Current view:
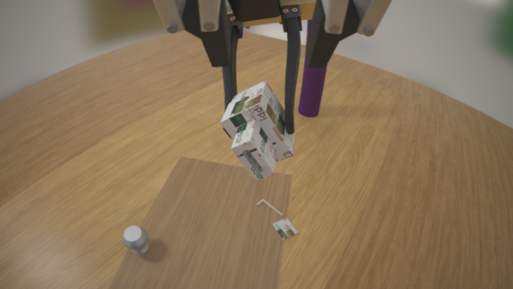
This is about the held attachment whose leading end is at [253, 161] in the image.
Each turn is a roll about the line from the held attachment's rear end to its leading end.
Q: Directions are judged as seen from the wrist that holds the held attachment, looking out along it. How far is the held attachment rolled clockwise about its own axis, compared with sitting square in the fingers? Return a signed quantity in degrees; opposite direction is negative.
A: 21.5
